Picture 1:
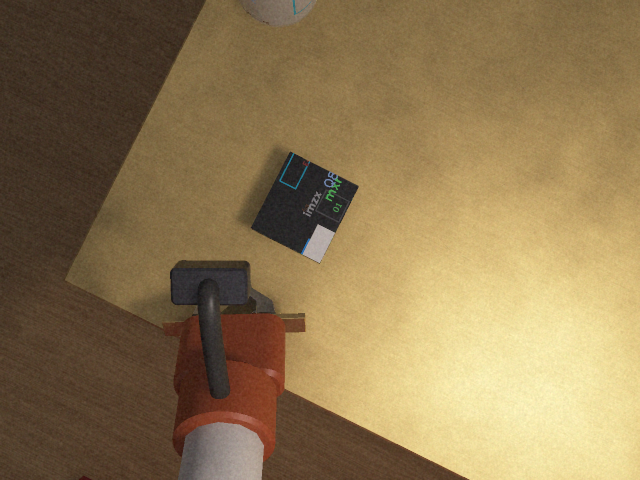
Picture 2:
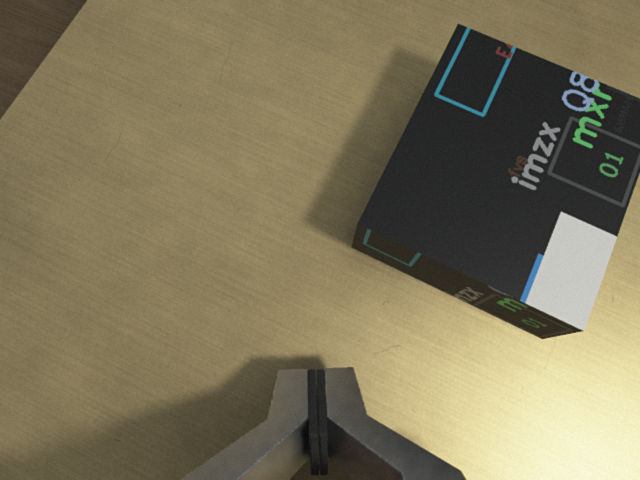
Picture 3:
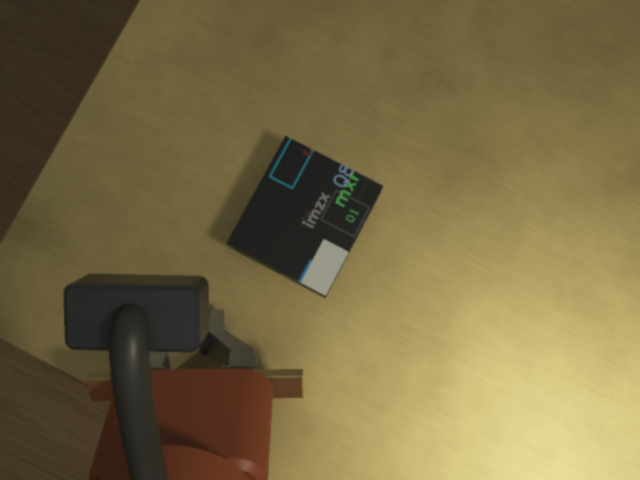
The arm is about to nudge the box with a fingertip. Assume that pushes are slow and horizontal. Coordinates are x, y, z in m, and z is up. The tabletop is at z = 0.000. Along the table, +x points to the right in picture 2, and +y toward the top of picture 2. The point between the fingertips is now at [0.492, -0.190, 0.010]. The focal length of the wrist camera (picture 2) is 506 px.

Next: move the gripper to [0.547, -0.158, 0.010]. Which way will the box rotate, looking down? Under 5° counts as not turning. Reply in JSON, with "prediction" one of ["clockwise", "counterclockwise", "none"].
{"prediction": "counterclockwise"}

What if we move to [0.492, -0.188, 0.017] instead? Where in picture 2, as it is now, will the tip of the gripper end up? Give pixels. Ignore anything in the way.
[316, 380]

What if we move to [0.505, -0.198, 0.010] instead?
[363, 419]

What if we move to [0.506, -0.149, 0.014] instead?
[366, 243]
